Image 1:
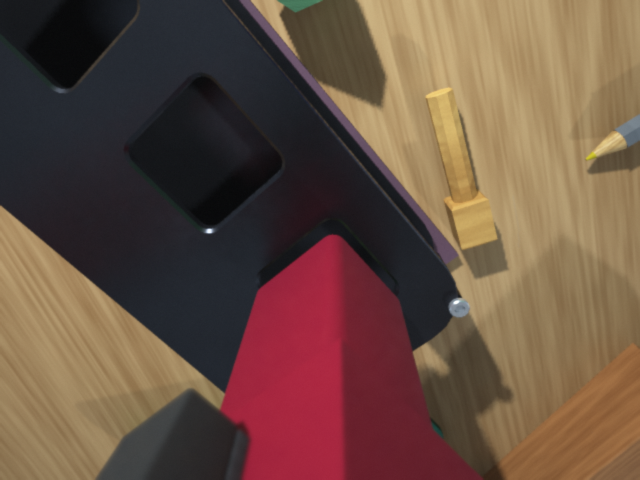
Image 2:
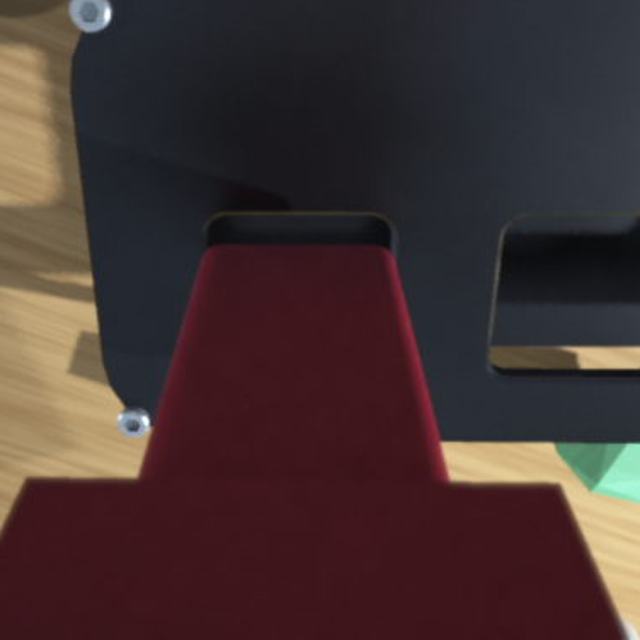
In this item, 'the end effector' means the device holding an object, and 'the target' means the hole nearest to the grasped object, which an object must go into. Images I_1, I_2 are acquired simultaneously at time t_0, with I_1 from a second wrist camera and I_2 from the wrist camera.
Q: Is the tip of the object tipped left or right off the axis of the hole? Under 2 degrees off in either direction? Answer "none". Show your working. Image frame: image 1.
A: Tip at x=328, y=300
50 mm back along its center line: x=325, y=423
If it were straight, that would be at x=325, y=423
The difference has a component of 0.0 px right
At about 4.72 px/mm, that's 0.0 / 4.72 = 0.0 mm
Its rear end leans asin(0.0 / 50) = 0° that way
Answer: none

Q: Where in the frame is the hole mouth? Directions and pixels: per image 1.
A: x=327, y=285

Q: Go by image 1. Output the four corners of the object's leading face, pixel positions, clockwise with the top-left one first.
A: x=251, y=295, x=334, y=229, x=405, y=306, x=322, y=363

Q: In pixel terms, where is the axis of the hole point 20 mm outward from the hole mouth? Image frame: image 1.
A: x=326, y=318

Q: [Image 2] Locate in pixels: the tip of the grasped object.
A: x=297, y=329

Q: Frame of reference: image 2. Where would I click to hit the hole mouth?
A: x=298, y=300

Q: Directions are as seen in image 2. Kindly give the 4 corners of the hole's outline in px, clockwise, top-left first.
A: x=204, y=216, x=393, y=217, x=385, y=378, x=212, y=376

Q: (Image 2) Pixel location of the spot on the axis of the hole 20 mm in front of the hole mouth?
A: x=297, y=356

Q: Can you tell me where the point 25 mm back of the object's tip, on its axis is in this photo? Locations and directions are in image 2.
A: x=296, y=413

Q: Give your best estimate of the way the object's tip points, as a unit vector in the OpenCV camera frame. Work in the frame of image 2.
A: [0.02, -0.39, 0.92]

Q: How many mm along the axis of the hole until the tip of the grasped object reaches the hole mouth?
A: 10.4 mm

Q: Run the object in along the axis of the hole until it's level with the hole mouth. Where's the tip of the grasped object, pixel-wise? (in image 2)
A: x=298, y=302

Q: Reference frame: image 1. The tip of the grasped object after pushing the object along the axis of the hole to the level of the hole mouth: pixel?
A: x=328, y=284
